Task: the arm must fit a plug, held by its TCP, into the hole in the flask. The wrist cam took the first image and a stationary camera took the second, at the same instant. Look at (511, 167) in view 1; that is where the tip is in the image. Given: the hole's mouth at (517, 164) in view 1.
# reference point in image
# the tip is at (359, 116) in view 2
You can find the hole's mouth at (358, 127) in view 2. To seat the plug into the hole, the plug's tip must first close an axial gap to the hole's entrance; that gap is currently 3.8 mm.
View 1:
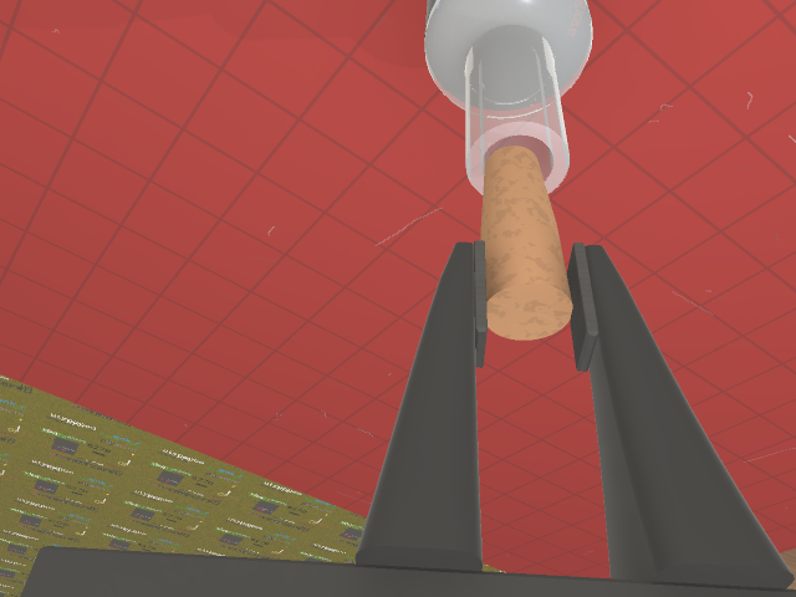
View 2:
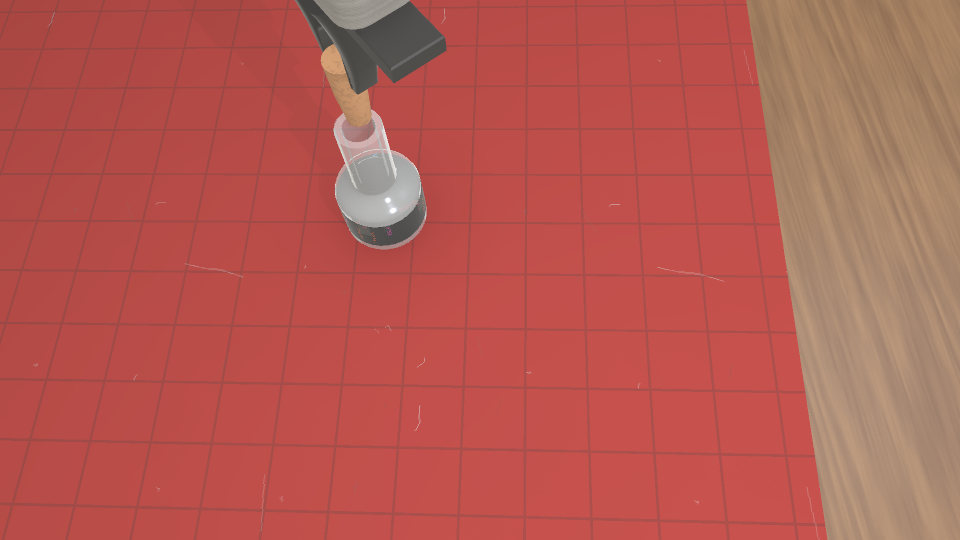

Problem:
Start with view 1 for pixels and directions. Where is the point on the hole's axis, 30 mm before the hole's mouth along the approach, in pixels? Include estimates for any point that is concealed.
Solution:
(527, 282)
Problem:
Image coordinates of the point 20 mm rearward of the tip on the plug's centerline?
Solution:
(520, 245)
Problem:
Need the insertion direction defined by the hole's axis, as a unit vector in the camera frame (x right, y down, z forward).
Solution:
[0.07, -0.74, 0.67]
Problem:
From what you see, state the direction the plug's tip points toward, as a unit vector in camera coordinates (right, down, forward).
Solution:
[0.05, -0.75, 0.66]
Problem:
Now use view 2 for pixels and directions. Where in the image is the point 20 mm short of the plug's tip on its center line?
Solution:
(348, 84)
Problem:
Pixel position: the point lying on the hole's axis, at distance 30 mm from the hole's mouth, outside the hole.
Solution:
(341, 77)
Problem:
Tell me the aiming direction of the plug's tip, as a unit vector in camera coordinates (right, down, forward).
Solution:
[0.04, 0.38, 0.92]
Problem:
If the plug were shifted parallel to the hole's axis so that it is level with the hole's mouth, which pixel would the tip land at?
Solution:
(361, 122)
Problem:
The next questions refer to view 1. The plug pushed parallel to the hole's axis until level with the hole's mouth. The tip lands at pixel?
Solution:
(510, 154)
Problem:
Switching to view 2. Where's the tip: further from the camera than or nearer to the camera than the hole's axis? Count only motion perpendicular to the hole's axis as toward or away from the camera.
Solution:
Further
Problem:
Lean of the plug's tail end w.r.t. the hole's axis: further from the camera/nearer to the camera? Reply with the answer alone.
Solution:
Nearer
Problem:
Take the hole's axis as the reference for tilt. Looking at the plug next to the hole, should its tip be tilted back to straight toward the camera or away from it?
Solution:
Its tip should be tilted back toward the camera.
